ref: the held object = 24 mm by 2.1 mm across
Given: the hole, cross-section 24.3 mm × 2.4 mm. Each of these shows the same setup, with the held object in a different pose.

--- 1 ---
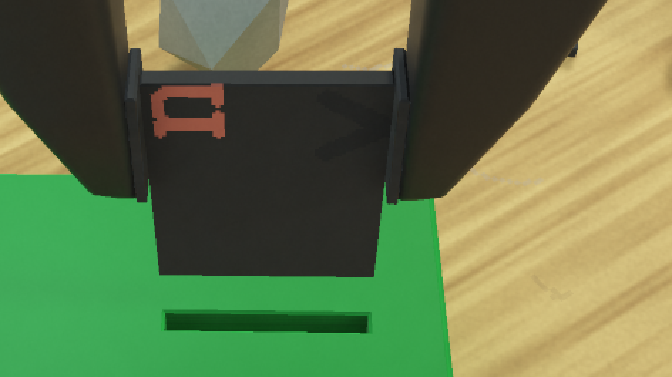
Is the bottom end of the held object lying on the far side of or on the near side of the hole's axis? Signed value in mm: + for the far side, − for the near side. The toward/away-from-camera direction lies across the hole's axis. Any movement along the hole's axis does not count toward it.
0.0
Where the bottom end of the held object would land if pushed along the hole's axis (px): (266, 321)
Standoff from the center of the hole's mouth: 10.9 mm

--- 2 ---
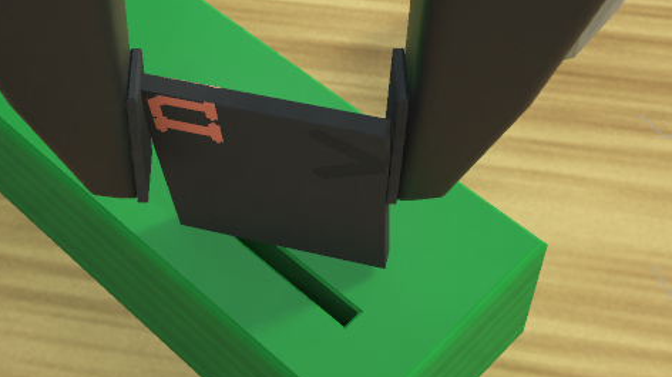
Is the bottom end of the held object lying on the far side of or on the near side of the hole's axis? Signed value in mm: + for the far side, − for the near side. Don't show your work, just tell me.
1.4
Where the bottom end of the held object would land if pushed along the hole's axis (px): (283, 242)
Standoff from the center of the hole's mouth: 0.7 mm

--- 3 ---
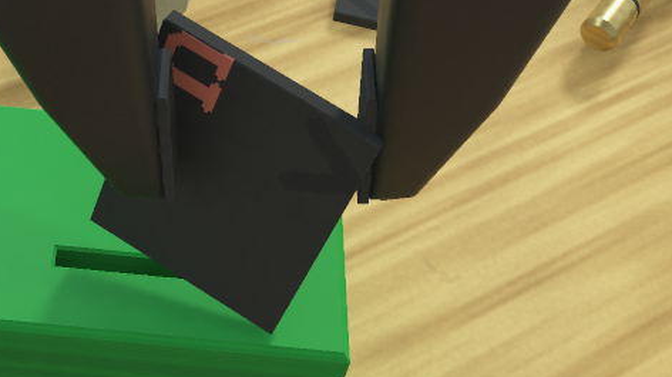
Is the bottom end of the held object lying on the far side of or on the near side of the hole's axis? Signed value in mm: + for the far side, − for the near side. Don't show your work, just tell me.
-1.8
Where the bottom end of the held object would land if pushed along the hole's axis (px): (181, 282)
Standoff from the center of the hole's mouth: 2.1 mm

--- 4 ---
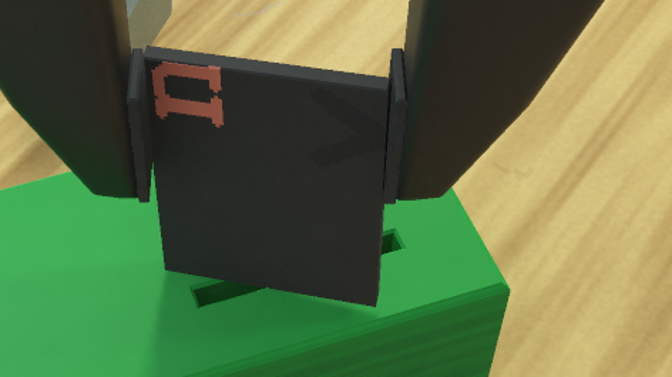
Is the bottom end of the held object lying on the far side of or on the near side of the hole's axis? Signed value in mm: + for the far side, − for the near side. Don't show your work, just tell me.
-2.6
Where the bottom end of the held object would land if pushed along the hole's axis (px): (270, 285)
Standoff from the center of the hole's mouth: 0.7 mm
